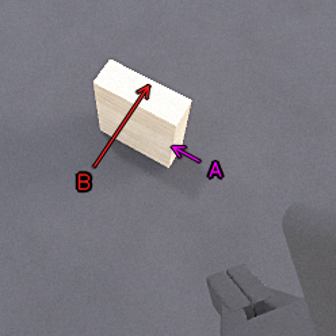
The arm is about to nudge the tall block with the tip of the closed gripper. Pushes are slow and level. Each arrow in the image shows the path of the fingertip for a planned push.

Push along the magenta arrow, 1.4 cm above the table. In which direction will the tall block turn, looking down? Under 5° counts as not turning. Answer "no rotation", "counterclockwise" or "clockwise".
no rotation

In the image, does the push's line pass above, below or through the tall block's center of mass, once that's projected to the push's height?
Through it

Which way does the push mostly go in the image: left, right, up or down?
left
